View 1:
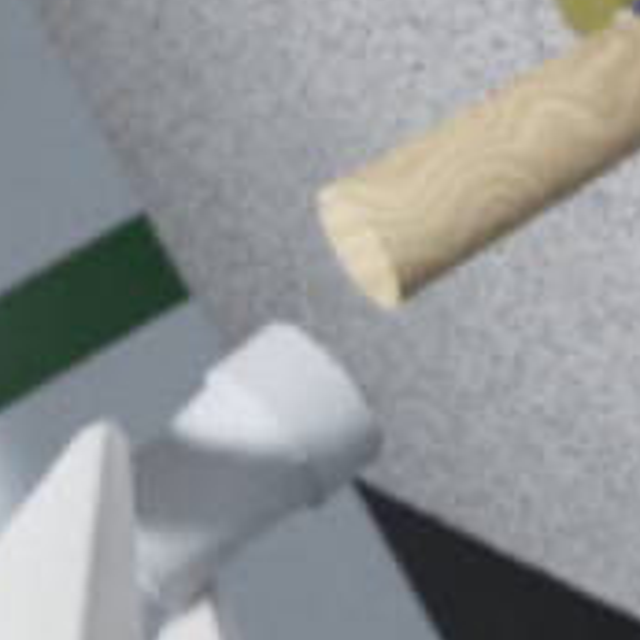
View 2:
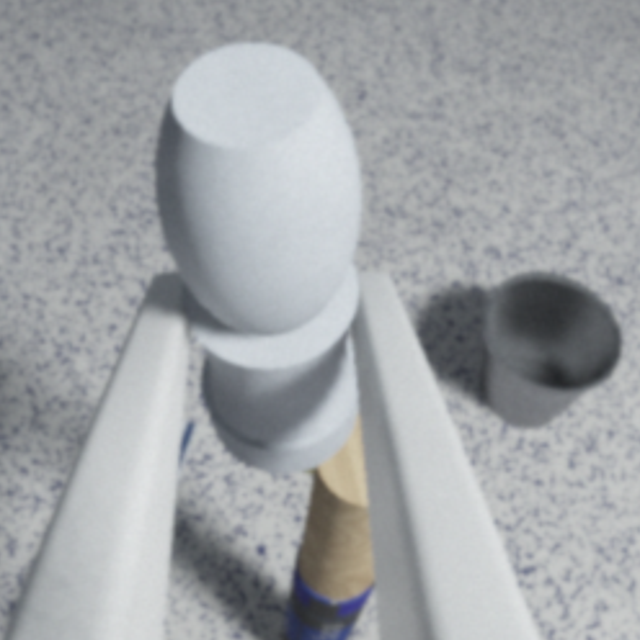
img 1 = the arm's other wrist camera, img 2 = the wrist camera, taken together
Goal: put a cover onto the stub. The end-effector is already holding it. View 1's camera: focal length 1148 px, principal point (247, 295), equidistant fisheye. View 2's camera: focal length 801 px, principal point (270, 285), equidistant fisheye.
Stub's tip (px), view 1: (357, 249)
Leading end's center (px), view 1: (324, 391)
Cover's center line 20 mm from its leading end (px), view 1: (212, 482)
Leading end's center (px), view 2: (283, 404)
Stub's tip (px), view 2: (370, 457)
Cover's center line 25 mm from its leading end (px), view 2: (274, 331)
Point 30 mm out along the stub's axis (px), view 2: (398, 361)
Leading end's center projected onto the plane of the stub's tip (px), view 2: (280, 440)
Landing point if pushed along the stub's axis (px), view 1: (398, 344)
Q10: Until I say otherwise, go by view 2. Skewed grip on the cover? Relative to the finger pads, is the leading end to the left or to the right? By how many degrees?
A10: 3° right
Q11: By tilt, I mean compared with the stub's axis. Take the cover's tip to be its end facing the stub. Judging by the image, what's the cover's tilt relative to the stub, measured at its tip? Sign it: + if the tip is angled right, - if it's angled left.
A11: 3°
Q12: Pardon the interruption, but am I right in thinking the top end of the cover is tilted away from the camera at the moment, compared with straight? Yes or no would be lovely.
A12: No
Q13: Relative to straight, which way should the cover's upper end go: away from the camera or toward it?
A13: Its upper end should go away from the camera.
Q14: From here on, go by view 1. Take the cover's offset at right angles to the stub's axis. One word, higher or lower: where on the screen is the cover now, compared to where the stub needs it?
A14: lower
